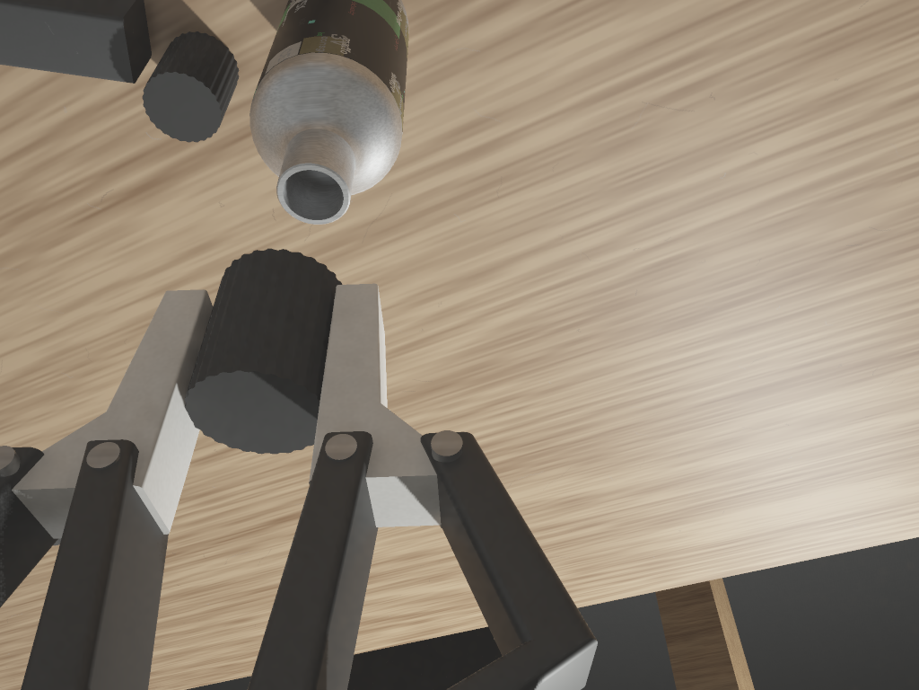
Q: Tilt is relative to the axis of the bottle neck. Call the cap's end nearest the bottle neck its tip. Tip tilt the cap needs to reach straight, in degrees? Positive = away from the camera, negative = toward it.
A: +2.2°
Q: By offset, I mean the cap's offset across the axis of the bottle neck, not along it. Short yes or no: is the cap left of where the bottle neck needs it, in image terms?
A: Yes
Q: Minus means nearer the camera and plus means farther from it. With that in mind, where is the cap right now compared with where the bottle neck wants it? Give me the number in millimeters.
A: -4.2 mm
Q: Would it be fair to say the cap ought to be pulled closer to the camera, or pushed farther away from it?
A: pushed
